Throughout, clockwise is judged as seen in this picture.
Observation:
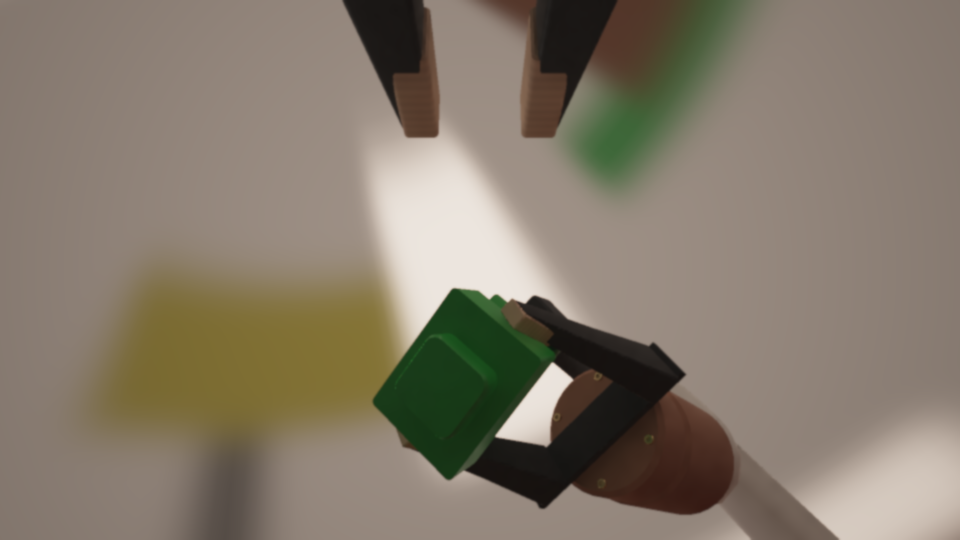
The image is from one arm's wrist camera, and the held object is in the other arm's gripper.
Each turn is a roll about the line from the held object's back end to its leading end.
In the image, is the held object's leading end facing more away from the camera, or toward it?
Toward
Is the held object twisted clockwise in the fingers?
No
